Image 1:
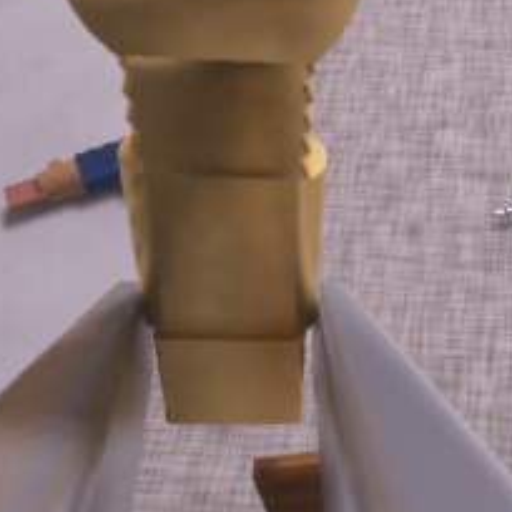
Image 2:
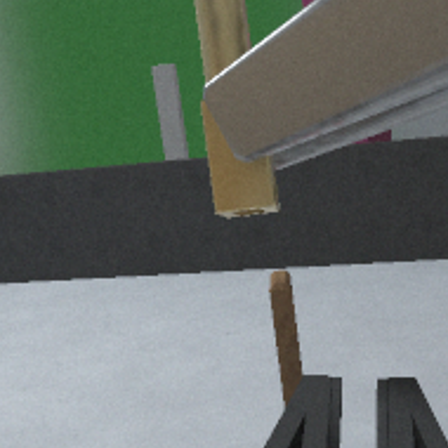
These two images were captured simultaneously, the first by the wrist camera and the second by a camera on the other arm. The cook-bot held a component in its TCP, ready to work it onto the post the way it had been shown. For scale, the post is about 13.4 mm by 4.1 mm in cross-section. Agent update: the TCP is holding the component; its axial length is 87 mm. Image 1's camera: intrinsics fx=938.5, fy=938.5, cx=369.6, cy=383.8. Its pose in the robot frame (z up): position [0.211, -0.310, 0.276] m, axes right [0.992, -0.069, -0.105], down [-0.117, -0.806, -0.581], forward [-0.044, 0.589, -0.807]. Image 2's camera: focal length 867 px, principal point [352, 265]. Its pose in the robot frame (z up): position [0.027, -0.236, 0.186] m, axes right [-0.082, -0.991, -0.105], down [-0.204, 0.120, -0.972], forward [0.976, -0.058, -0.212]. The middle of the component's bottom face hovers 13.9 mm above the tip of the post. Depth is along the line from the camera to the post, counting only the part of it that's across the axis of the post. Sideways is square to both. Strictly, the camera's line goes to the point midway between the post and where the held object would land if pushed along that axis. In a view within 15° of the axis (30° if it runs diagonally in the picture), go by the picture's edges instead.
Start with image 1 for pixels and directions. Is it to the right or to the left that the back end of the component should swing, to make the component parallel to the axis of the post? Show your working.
Lower end at [235, 396]
50 mm back along its center line: [222, 121]
If it were straight, that would be at [131, 129]
The difference has a component of 87.9 px to the right
At about 9.36 px/mm, that's 87.9 / 9.36 = 9.4 mm
Its back end leans asin(9.4 / 50) = 11° that way, so its lower end points to the left
=> Left

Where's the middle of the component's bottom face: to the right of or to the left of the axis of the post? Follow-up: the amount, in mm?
5.0 mm left

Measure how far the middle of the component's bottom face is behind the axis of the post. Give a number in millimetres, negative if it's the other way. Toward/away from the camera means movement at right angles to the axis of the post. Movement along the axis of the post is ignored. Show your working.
Image 1: lower end at [235, 396], post at [293, 460]
Image 2: lower end at [249, 212], post at [279, 276]
Let g be the gap along the axis, d the offset away from image 1's camera, and s the offset to the right in image 1
s ≈ -5.0 mm
In image 1 it looks 11.9 mm out along the axis: 0.54 g + 0.84 d + 0.03 s = 11.9
In image 2 it looks 12.3 mm out along the axis: 0.98 g - 0.05 d + 0.21 s = 12.3
Solving: g = 13.9 mm, d = 5.4 mm
=> 5.4

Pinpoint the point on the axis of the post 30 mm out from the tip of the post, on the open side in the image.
[254, 344]

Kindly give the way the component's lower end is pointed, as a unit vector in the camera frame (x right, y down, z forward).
[-0.09, 0.60, 0.79]

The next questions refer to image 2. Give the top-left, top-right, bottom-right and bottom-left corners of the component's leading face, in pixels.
[215, 213], [276, 205], [280, 211], [226, 218]

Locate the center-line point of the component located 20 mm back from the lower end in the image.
[234, 102]

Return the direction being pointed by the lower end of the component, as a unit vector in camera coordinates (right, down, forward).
[0.13, 0.99, 0.02]

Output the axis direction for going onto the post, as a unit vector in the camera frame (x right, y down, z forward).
[0.10, 0.97, 0.21]

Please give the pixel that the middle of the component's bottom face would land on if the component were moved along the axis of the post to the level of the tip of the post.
[259, 286]

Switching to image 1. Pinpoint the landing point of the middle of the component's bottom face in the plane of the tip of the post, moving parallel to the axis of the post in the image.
[254, 445]

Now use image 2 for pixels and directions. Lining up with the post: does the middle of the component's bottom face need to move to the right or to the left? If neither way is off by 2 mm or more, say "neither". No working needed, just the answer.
Right

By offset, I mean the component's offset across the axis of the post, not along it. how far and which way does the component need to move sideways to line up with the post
4.0 mm right

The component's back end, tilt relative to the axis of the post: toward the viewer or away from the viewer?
Away

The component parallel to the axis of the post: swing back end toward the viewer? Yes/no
Yes
